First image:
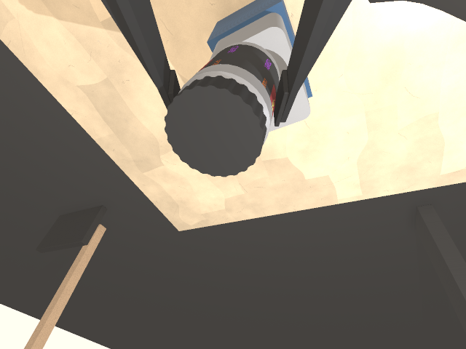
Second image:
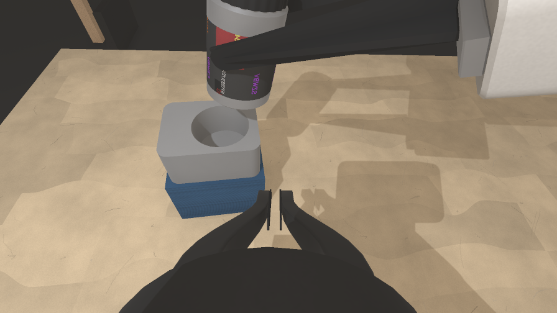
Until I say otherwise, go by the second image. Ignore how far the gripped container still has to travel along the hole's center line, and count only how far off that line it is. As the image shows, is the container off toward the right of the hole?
Yes
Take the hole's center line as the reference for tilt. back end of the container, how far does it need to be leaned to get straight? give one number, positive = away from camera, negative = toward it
-3°
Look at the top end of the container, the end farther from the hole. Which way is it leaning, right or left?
Right
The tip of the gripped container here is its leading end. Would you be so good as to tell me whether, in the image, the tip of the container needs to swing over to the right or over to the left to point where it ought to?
It needs to swing 9° over to the right.
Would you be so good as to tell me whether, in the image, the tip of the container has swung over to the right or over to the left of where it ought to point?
It has swung 9° over to the left.
